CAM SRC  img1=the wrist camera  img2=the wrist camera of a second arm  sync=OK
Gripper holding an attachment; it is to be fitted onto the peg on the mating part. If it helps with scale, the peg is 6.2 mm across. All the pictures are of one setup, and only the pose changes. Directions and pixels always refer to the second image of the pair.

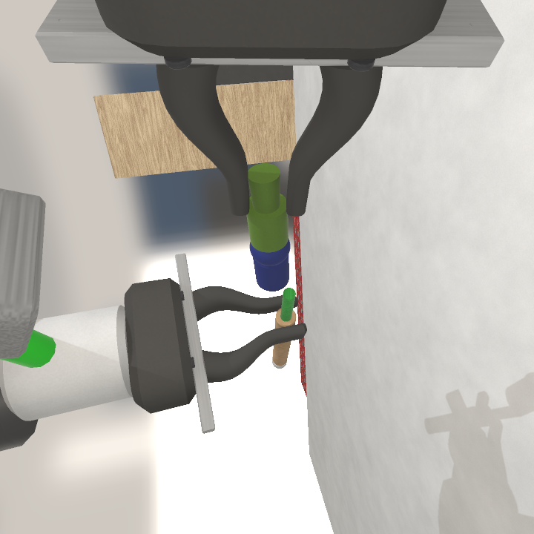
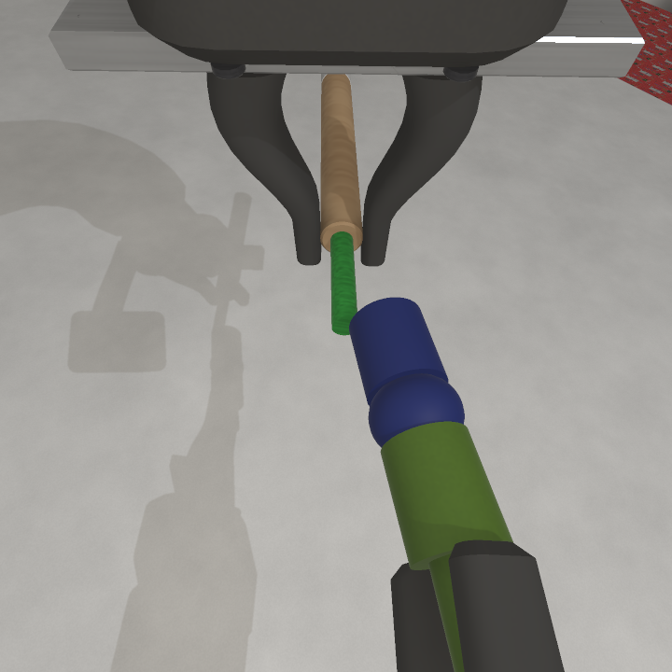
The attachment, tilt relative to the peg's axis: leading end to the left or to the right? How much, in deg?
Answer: 9.4° left

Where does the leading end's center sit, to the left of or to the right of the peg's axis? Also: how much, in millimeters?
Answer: 8.9 mm right
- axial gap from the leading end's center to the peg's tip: 3.2 mm

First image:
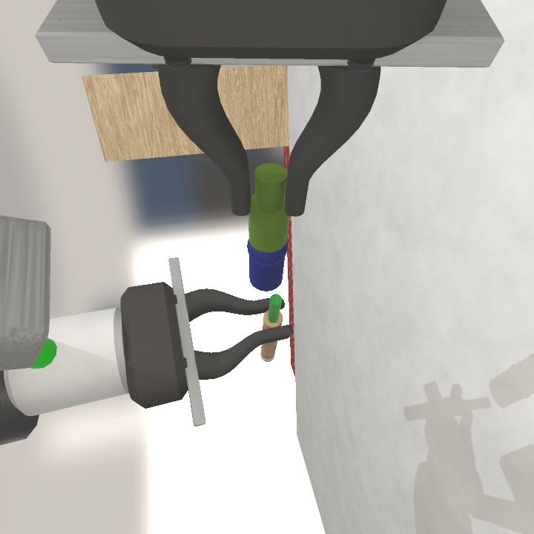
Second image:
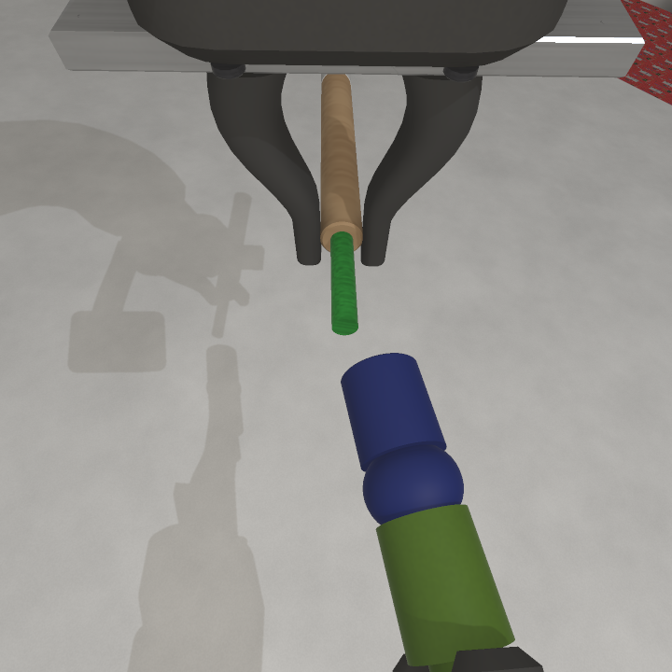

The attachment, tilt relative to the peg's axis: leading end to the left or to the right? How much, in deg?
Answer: 10.4° left

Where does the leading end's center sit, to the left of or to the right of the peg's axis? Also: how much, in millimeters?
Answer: 6.6 mm right
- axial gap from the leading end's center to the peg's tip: 14.8 mm

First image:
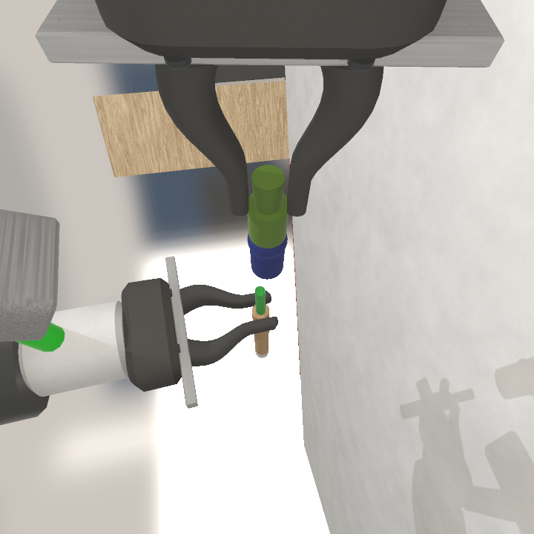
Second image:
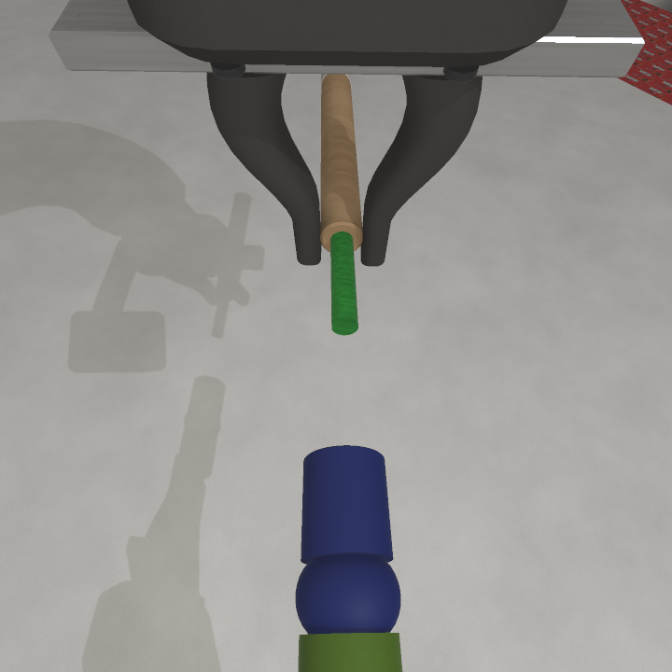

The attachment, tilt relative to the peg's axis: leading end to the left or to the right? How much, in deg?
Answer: 0.0°

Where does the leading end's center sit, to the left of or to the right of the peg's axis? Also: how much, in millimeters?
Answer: 1.1 mm left
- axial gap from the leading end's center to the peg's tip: 29.7 mm

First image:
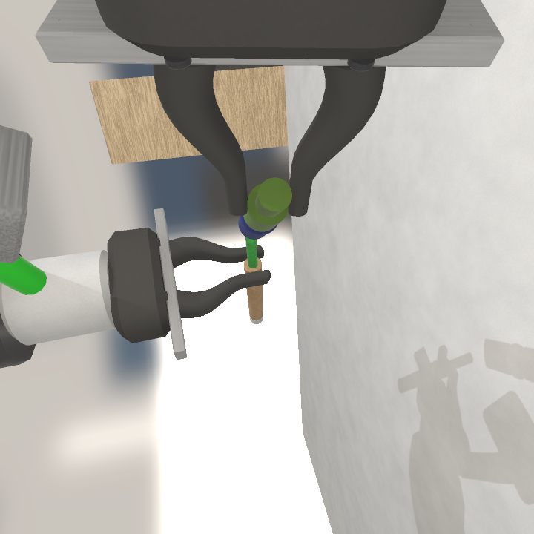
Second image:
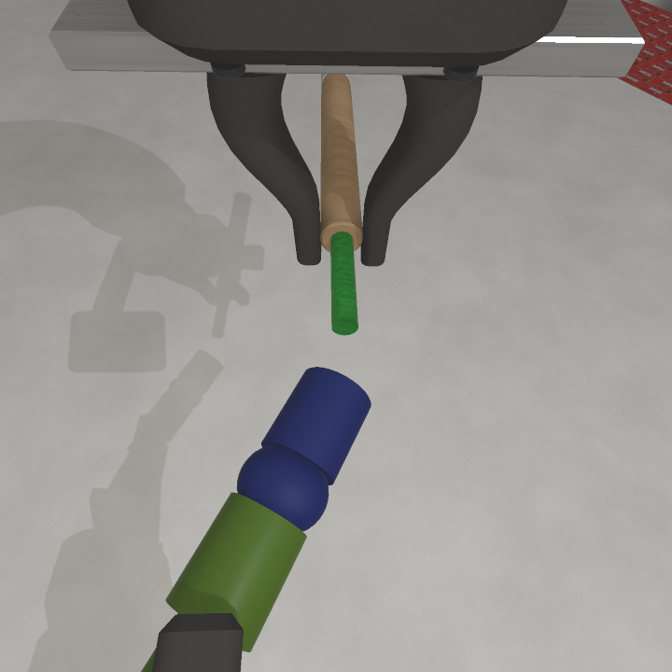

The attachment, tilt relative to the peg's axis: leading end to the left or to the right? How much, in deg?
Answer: 27.5° right

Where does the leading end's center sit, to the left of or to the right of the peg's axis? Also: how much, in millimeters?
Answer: 2.0 mm left
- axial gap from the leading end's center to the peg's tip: 15.2 mm

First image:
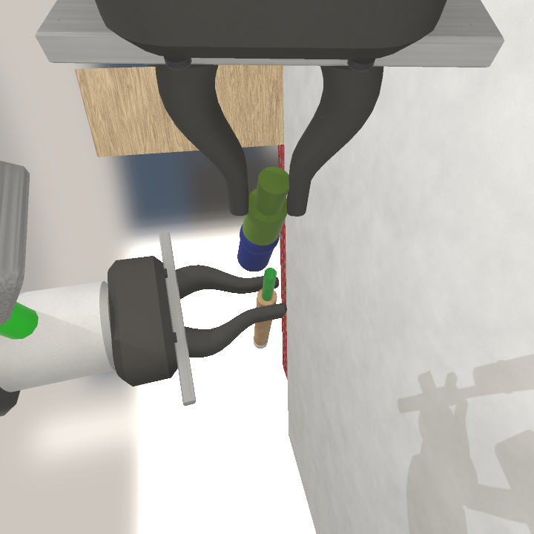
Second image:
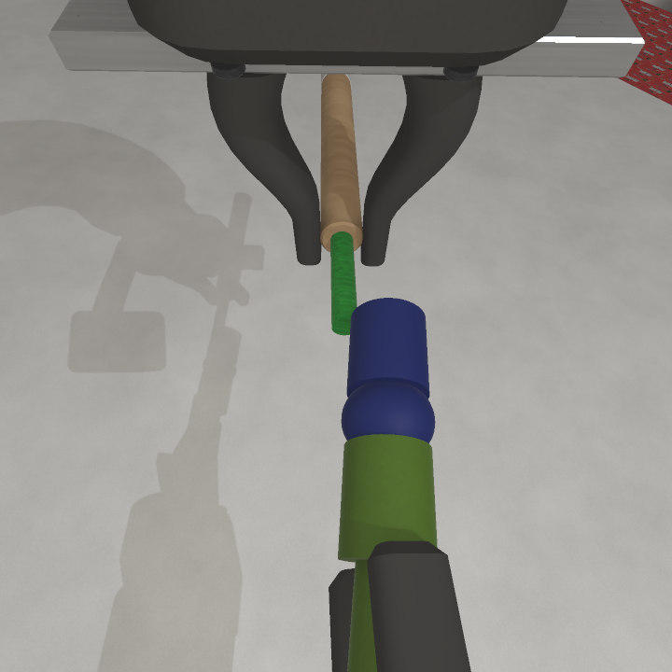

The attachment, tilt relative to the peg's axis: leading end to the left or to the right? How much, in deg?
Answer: 5.2° right

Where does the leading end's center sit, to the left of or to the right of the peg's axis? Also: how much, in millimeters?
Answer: 9.6 mm right
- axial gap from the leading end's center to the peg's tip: 2.9 mm

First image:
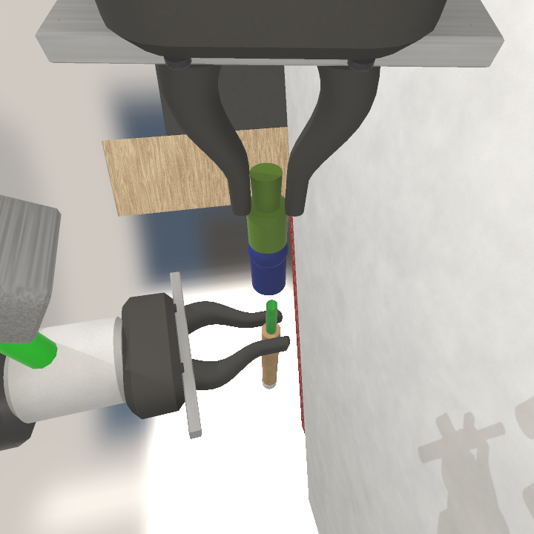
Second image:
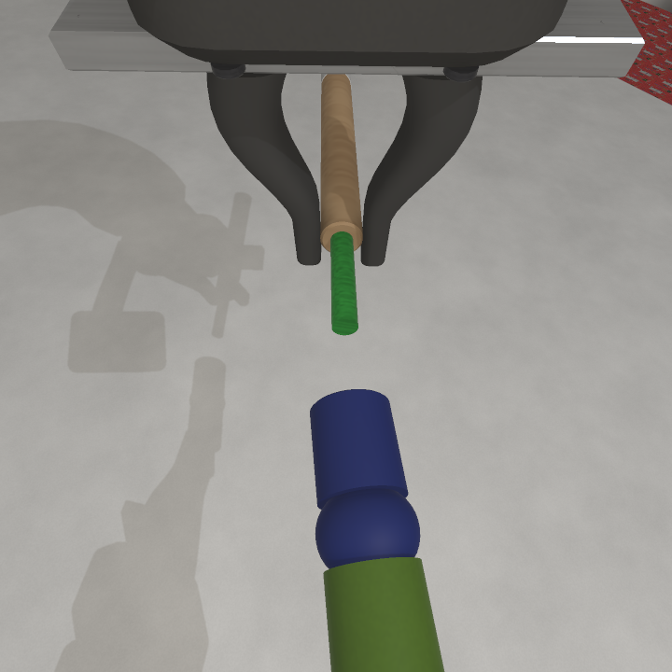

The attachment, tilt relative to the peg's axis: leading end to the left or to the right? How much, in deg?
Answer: 5.3° left

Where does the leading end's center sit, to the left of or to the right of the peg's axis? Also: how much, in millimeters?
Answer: 0.3 mm right
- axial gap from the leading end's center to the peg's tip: 21.3 mm
